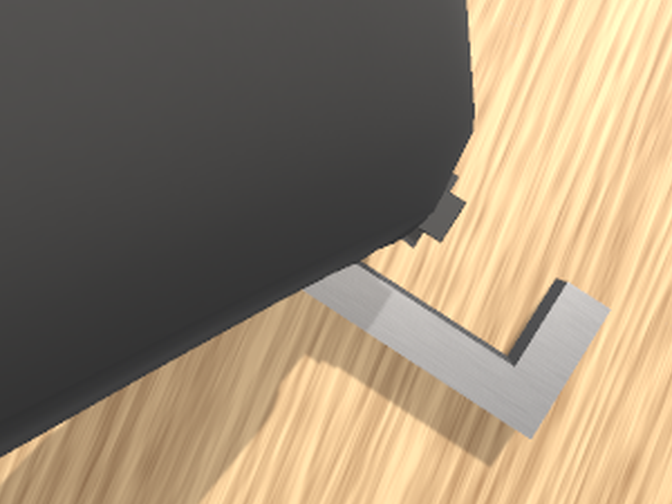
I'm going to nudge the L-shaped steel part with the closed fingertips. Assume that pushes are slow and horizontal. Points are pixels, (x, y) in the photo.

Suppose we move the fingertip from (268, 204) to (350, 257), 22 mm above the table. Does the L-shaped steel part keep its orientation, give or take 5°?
Yes
